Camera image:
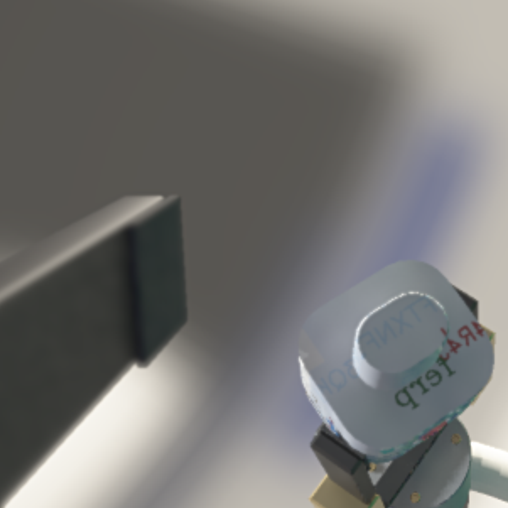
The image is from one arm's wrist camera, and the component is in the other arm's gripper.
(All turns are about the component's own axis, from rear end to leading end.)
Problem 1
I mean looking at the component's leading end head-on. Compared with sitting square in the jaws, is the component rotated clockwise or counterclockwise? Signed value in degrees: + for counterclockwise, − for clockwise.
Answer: -20

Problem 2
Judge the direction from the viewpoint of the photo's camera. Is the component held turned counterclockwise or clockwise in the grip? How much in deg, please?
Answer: 20° clockwise

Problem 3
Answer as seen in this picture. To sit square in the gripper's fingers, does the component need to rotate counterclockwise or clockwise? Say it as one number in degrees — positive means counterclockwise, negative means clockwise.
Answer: 20

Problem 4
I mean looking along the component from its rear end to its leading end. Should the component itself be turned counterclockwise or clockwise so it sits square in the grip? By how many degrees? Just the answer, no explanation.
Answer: 20° clockwise
